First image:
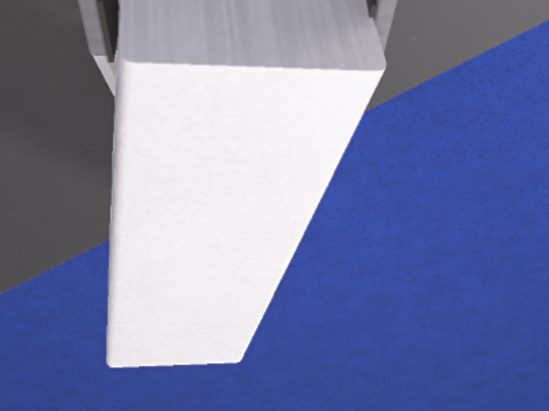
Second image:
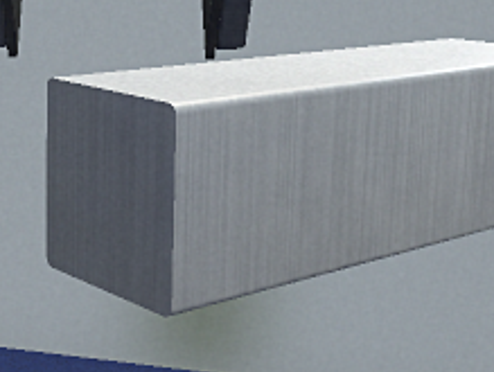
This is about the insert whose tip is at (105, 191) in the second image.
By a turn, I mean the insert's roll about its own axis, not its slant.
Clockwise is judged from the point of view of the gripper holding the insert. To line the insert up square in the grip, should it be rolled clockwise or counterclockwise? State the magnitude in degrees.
Clockwise, 5.9 deg
